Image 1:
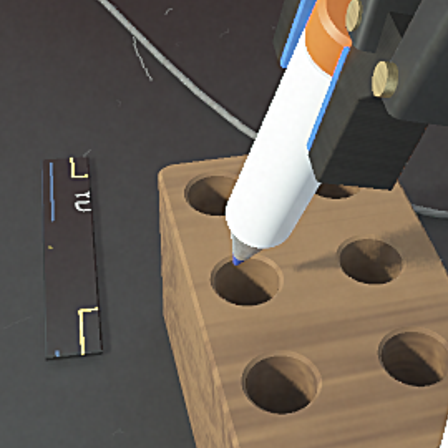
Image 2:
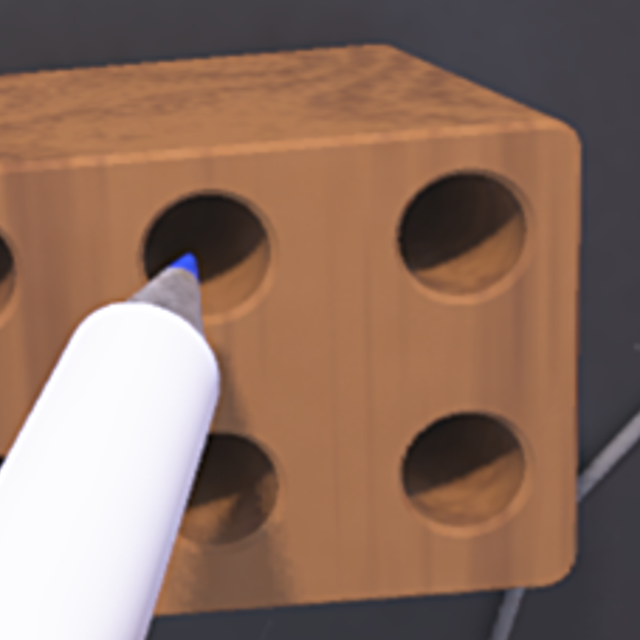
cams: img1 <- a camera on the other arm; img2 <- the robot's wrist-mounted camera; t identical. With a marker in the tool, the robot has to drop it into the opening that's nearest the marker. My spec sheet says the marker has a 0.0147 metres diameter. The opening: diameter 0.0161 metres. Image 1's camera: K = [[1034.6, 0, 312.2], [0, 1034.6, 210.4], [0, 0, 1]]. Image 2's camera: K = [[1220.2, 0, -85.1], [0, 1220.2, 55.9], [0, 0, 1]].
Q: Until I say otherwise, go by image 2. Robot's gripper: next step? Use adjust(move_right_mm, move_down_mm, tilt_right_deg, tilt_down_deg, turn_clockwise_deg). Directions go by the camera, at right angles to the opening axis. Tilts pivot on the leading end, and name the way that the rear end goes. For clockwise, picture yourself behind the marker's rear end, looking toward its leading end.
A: adjust(5.0, 3.6, 22, -7, 0)
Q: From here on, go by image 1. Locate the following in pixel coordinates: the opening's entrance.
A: (247, 278)
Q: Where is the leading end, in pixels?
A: (236, 262)
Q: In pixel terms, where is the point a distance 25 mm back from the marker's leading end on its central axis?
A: (260, 216)
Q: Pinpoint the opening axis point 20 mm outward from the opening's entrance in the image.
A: (249, 218)
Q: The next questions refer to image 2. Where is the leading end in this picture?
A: (189, 261)
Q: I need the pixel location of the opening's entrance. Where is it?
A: (208, 257)
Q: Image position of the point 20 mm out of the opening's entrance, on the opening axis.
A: (251, 320)
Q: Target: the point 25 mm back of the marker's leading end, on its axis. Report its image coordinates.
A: (142, 372)
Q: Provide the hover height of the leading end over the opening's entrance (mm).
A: 11 mm
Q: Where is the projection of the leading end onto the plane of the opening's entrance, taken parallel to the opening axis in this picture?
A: (169, 230)
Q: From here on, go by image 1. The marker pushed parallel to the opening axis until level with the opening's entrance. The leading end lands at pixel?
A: (235, 295)
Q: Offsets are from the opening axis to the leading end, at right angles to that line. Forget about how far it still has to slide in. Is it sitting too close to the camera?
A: Yes
